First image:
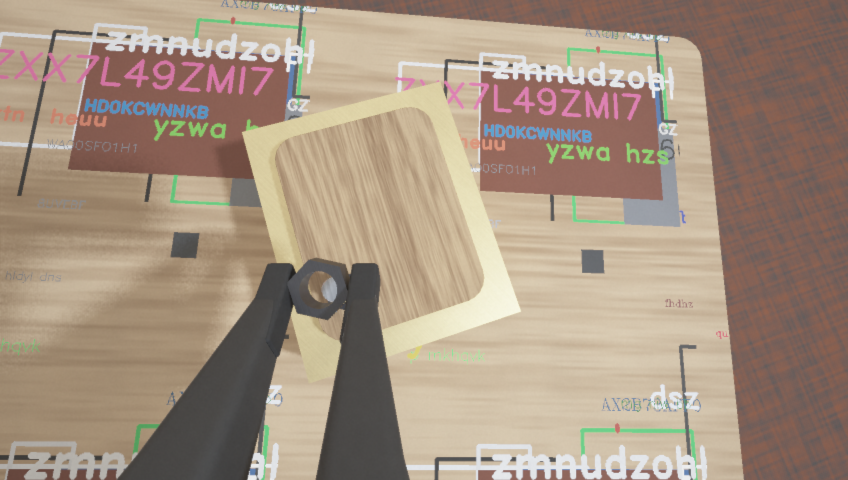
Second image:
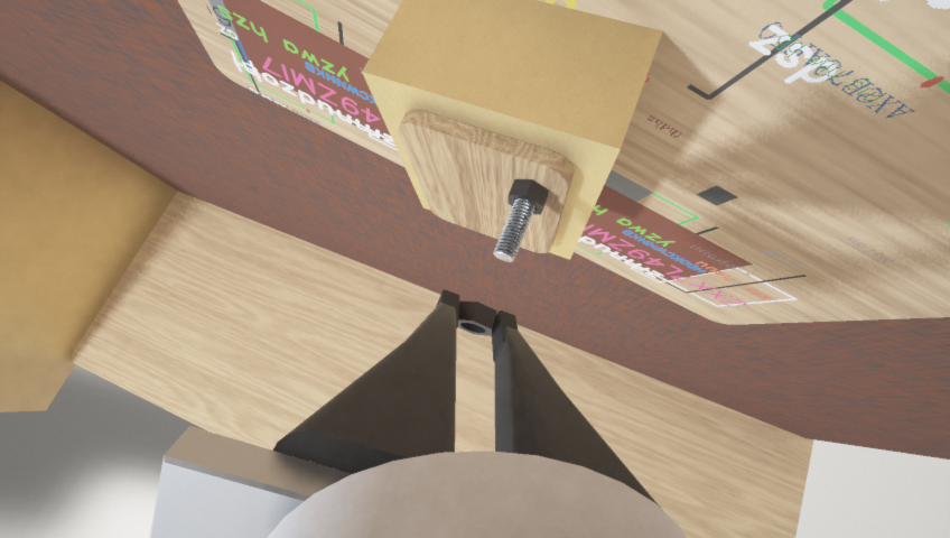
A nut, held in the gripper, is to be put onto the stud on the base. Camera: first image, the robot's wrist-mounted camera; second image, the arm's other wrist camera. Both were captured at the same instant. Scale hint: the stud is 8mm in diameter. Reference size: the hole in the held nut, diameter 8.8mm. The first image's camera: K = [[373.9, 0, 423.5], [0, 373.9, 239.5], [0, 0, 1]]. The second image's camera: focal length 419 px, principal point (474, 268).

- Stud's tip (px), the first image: (334, 289)
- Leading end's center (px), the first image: (325, 285)
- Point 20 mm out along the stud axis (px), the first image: (321, 286)
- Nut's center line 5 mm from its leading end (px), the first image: (320, 288)
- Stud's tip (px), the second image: (503, 257)
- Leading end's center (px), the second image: (478, 309)
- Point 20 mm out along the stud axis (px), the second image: (481, 310)
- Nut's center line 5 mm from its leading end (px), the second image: (474, 322)
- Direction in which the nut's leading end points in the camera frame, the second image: [0.27, -0.87, 0.41]
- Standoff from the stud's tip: 20.1 mm
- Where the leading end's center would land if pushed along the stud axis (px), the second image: (500, 256)
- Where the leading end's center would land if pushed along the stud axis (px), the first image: (338, 288)
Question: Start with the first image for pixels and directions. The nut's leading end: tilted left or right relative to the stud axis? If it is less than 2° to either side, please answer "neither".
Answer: Right
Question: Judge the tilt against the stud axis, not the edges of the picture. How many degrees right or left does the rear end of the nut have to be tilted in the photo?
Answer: 4.1° right.
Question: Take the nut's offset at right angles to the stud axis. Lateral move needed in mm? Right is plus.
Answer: -1.1 mm
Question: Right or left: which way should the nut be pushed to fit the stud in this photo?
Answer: It should be pushed to the left.
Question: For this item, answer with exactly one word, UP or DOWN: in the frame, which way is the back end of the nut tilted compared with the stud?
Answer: DOWN
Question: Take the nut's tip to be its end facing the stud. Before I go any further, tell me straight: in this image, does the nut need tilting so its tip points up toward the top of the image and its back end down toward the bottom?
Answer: No
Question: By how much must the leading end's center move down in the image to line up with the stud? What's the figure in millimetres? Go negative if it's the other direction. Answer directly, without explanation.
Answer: 0.3
